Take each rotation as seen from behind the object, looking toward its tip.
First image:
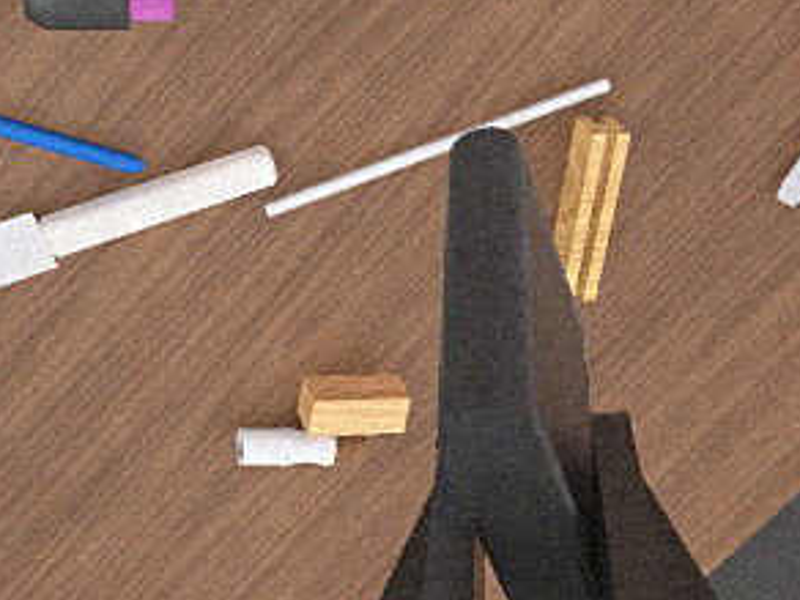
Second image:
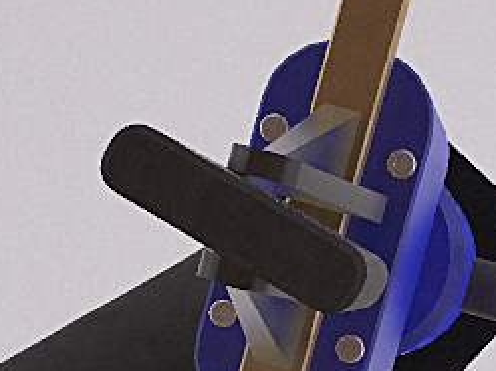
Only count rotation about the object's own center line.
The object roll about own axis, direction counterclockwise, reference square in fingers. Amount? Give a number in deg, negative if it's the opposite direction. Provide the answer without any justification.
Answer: 15
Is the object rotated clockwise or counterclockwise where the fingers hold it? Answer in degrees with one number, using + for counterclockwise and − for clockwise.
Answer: 15
